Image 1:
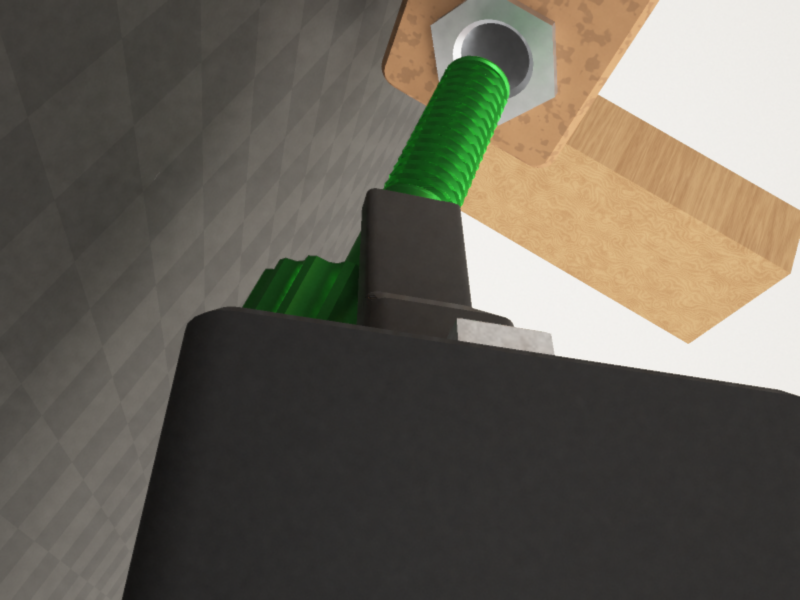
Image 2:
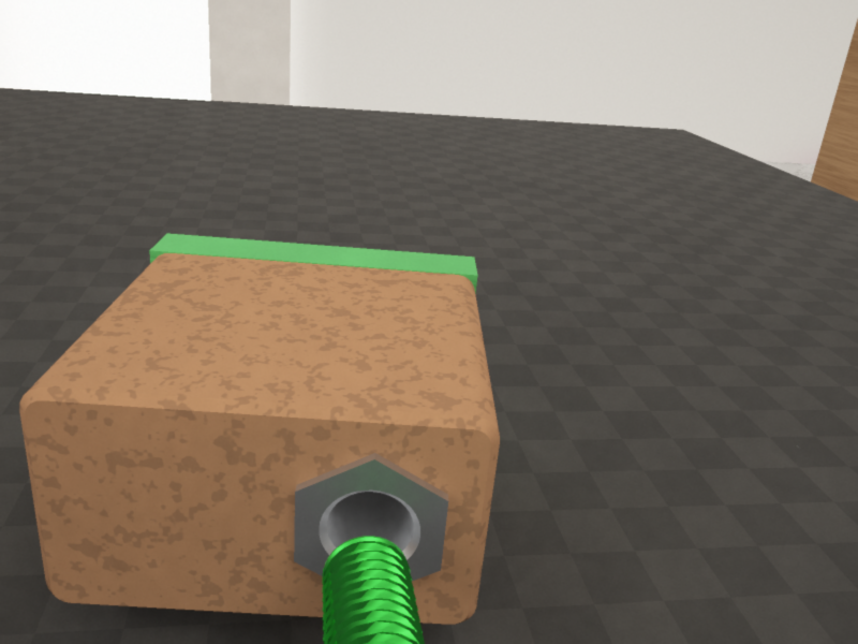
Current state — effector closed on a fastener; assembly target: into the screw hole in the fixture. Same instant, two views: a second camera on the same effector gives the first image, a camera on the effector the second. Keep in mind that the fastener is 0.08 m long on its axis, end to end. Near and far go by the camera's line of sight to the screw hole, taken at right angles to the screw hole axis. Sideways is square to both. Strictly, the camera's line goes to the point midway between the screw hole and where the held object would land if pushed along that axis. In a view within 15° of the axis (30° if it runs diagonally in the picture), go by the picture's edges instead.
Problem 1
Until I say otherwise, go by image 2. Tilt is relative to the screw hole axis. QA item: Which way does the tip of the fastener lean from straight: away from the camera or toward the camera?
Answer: The tip leans 7° away from the camera.

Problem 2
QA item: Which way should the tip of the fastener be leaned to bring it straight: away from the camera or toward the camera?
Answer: The tip should be leaned 7° toward the camera.

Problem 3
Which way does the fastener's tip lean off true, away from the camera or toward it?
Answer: Away

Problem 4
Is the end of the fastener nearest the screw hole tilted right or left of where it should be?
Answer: left
